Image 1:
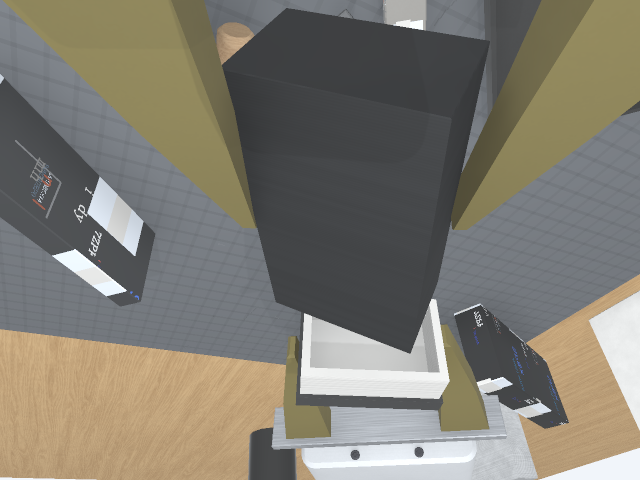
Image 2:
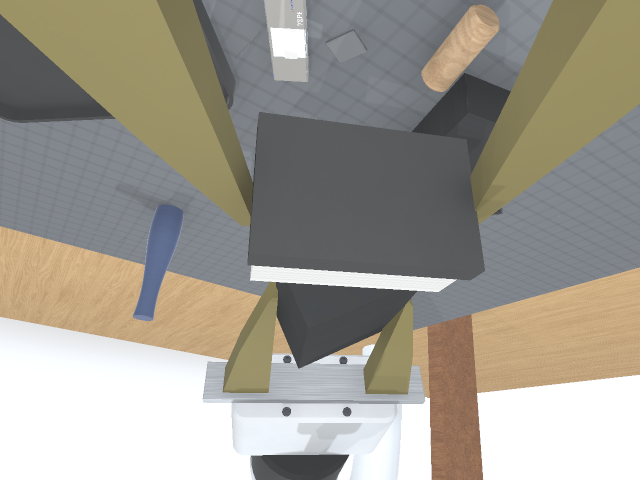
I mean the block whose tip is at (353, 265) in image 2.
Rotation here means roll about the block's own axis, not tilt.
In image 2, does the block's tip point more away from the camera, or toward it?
toward
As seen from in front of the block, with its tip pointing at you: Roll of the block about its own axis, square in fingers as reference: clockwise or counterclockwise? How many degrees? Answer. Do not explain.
24° counterclockwise
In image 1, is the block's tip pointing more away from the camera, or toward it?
away
